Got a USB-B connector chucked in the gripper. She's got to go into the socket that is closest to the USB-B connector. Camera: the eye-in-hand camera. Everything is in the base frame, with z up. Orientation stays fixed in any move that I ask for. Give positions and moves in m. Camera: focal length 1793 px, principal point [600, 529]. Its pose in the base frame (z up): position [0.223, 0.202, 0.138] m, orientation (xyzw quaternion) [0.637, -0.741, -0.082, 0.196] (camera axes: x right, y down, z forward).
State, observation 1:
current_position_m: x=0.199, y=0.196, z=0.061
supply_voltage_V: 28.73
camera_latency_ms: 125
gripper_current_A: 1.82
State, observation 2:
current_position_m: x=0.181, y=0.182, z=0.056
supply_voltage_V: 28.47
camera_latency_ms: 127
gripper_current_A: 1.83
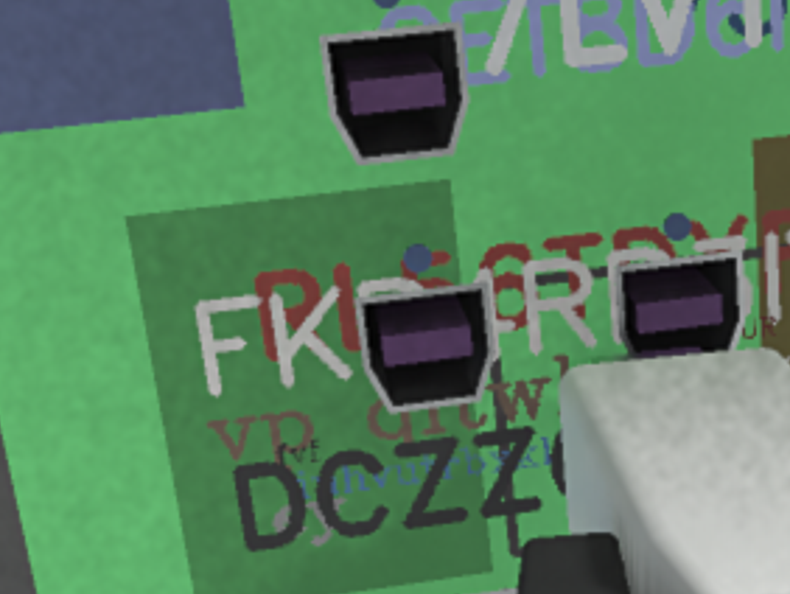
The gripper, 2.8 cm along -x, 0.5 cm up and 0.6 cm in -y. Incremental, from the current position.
x=-0.028, y=-0.006, z=0.005

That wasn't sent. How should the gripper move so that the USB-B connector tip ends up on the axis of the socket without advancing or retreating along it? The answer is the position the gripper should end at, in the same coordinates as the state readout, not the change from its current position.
x=0.186, y=0.178, z=0.056

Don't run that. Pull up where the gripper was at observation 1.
x=0.199, y=0.196, z=0.061
